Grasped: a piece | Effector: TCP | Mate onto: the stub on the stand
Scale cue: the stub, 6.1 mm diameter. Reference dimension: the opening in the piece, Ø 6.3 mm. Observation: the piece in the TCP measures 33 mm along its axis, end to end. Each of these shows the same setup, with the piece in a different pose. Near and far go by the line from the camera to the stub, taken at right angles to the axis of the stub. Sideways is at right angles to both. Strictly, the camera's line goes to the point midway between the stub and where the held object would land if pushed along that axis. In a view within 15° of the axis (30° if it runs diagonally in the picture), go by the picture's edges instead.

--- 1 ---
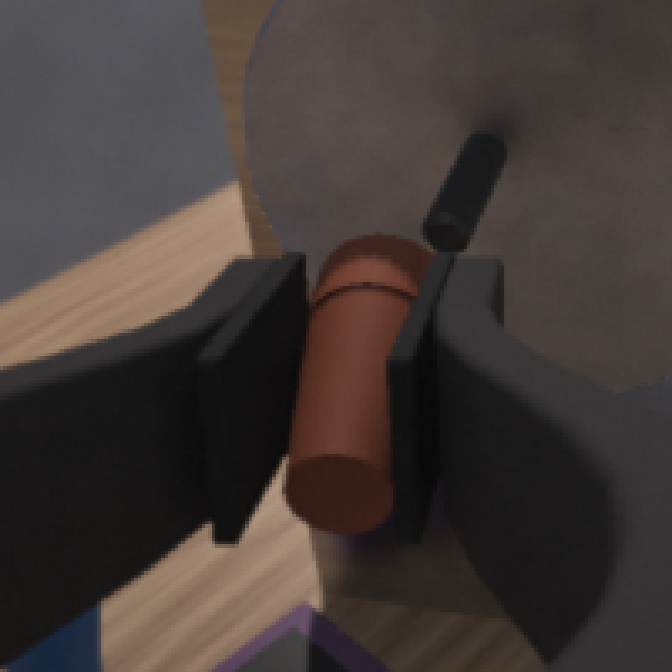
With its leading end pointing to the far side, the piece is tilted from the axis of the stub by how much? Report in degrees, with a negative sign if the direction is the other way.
6
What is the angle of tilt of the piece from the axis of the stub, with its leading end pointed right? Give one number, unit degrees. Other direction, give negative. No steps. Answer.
-8
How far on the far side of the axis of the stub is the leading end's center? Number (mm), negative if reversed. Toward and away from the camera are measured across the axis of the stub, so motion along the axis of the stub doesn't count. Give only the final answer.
2.2

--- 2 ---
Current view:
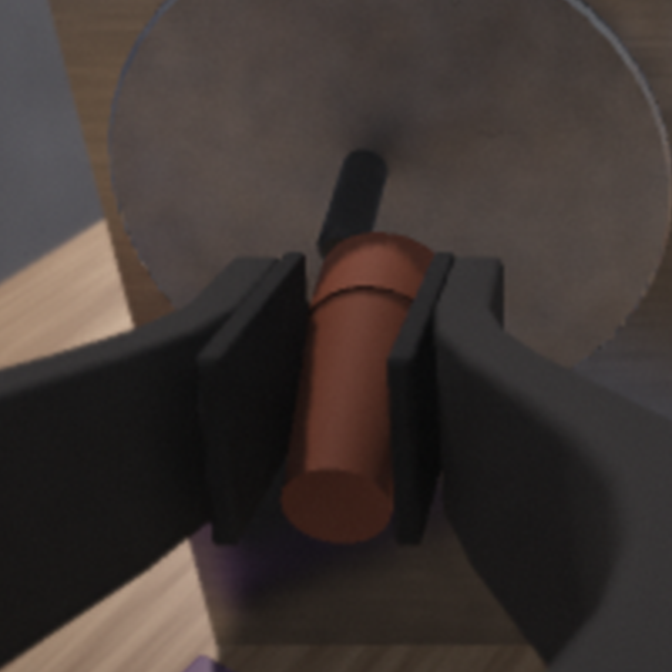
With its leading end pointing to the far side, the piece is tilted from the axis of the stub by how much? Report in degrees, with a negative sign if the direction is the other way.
-4
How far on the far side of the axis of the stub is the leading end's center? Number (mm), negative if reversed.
-3.7

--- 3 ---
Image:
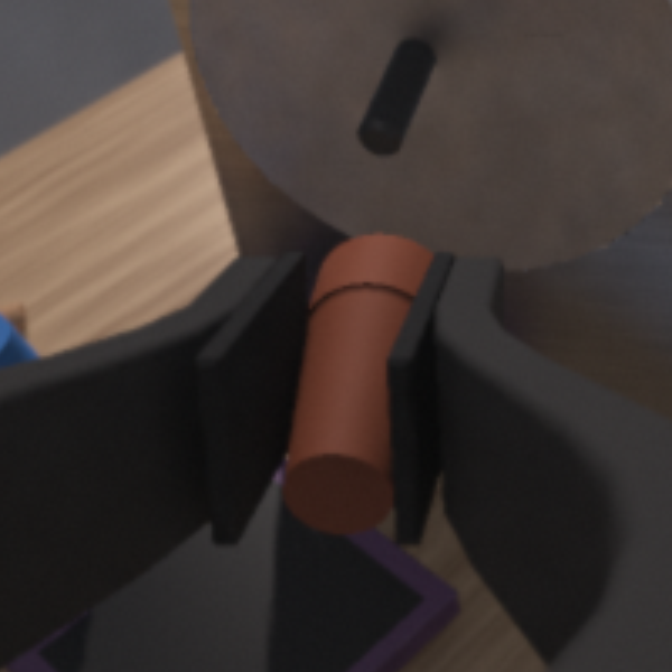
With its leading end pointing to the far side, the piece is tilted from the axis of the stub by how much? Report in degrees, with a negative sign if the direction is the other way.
13
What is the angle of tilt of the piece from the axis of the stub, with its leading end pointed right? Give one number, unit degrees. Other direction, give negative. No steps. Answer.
-4
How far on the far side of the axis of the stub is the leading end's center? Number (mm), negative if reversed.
-7.7

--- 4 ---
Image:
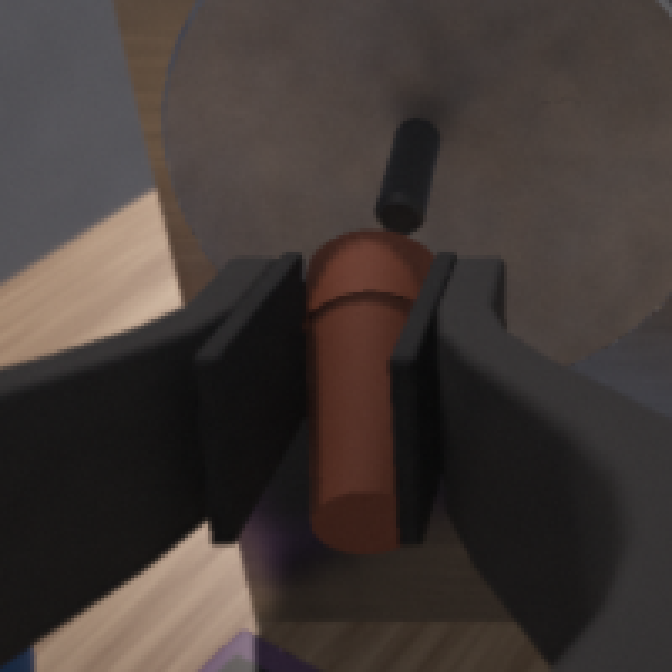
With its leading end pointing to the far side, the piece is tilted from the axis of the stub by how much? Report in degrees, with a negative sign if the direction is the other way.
-8
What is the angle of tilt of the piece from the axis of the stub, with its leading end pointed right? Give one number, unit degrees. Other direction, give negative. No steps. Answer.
-8
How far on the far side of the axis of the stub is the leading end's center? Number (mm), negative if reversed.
0.7

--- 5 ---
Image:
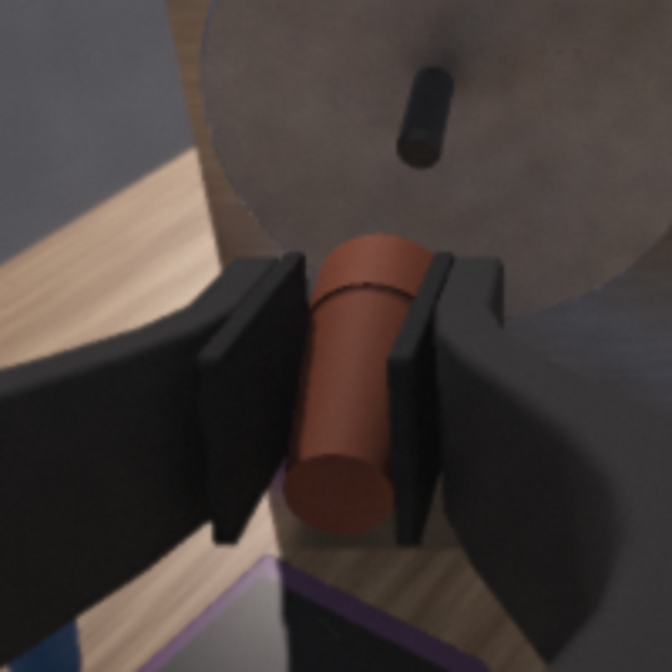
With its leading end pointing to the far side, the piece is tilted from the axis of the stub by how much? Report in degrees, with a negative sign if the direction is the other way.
0
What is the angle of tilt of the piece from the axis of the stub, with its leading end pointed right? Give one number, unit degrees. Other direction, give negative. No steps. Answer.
0
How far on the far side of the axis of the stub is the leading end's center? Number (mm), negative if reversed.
0.0

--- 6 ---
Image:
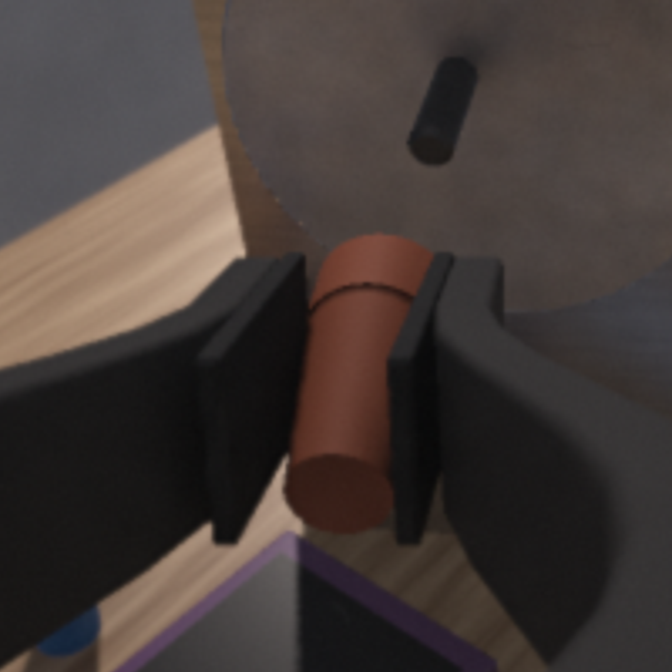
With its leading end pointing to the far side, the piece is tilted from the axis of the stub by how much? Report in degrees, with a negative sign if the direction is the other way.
4
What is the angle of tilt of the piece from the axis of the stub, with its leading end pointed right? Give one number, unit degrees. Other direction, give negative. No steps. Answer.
-4
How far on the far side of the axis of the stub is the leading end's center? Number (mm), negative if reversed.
2.0

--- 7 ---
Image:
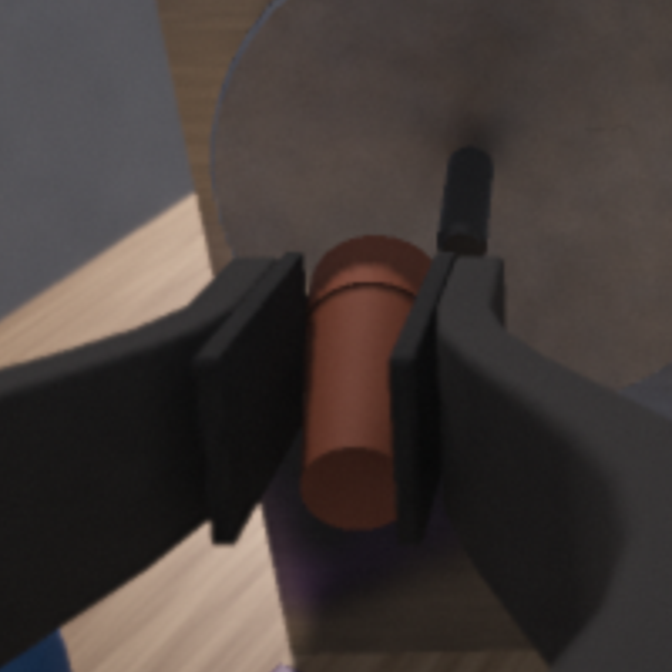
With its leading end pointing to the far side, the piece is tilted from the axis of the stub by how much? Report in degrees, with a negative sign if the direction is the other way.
2
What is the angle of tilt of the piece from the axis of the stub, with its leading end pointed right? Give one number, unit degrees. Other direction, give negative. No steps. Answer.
-3
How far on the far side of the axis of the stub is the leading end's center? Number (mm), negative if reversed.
2.1

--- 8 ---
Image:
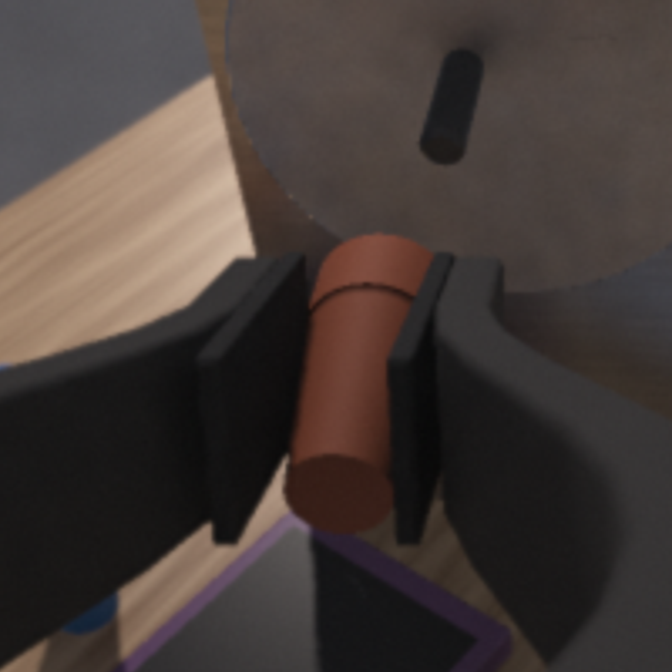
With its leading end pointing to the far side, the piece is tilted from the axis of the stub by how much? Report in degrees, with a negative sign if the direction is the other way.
7
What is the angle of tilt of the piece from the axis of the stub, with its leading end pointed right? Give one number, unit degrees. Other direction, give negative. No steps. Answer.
-1
